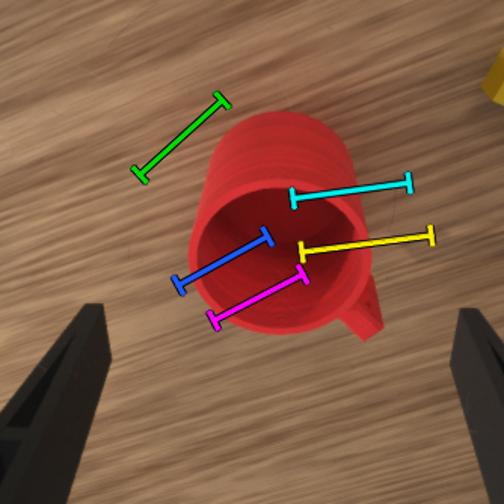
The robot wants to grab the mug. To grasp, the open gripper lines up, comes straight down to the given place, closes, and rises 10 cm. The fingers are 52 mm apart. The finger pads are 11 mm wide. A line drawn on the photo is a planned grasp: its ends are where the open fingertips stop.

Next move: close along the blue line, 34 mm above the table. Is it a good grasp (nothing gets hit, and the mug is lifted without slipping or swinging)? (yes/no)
yes
